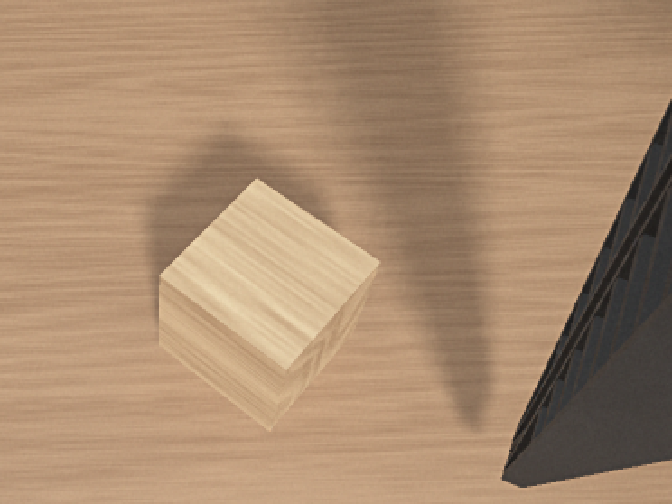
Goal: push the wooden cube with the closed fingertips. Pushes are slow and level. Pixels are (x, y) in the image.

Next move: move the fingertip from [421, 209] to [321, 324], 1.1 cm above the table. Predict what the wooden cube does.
It slides, and turns clockwise by about 35° (seen from above).
